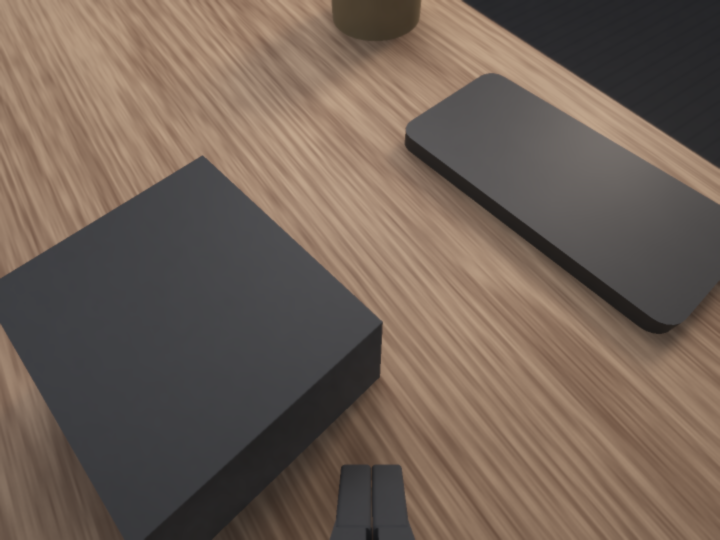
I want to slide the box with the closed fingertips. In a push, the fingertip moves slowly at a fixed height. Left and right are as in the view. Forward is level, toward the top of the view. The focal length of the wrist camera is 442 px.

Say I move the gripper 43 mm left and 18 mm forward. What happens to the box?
It slides, and turns clockwise by about 10° (seen from above).

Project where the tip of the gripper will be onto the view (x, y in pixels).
(250, 426)

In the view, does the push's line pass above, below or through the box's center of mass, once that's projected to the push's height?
Below it

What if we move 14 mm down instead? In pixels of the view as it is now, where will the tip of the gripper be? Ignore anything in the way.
(371, 485)

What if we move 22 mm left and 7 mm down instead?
(307, 484)

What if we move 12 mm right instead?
(408, 481)
